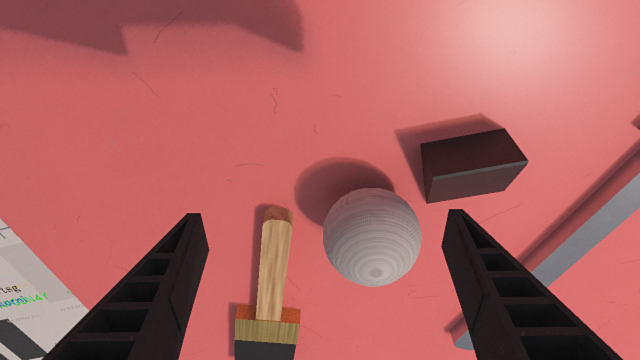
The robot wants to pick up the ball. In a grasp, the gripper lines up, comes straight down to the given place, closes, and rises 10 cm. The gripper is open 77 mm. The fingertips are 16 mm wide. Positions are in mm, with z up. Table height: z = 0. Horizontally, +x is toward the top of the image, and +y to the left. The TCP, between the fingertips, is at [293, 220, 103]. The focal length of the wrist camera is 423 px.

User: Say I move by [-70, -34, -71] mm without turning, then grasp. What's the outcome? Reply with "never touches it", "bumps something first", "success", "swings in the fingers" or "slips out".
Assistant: success

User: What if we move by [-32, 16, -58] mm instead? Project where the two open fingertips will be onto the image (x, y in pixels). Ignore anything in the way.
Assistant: [209, 197] and [370, 195]

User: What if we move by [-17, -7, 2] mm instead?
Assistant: [231, 272] and [458, 269]

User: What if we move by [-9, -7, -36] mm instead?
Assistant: [246, 188] and [437, 185]
